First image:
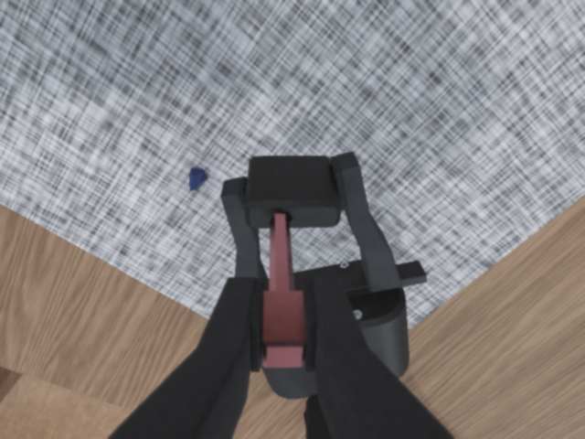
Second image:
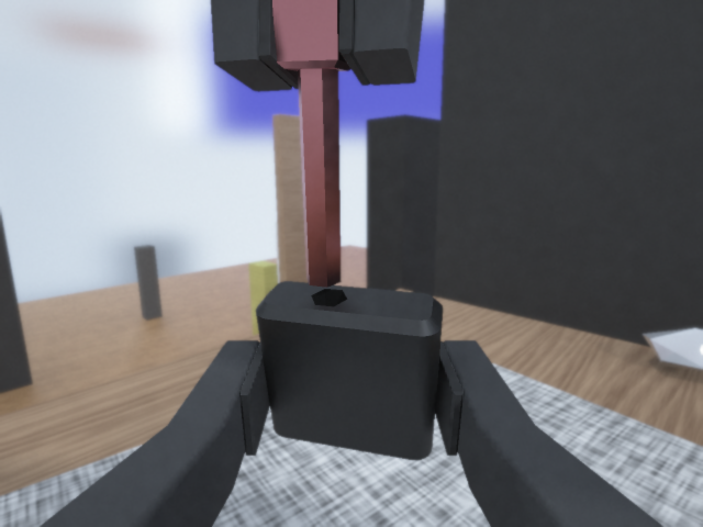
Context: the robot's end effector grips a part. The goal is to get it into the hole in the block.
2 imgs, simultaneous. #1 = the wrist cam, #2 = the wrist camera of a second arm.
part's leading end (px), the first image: x=279, y=220
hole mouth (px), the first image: x=283, y=218
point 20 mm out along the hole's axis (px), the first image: x=284, y=256
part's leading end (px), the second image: x=323, y=280
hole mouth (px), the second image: x=329, y=297
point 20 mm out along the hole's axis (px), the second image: x=323, y=202
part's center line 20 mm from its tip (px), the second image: x=320, y=181
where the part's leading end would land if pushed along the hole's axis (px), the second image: x=324, y=293
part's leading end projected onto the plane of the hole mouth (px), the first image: x=279, y=215
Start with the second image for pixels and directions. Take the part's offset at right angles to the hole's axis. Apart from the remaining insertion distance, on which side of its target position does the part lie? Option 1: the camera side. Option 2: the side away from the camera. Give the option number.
2
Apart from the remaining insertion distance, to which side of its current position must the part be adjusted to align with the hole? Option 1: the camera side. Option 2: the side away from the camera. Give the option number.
1
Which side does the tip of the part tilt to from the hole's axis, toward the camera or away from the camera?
toward
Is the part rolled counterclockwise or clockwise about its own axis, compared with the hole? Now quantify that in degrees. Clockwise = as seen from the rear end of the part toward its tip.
2.3 deg clockwise
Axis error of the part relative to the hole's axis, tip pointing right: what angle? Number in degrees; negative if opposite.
-2.0
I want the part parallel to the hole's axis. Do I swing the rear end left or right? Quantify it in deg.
2.0 deg left
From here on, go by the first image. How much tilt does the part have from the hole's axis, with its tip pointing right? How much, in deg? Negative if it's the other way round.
-0.4
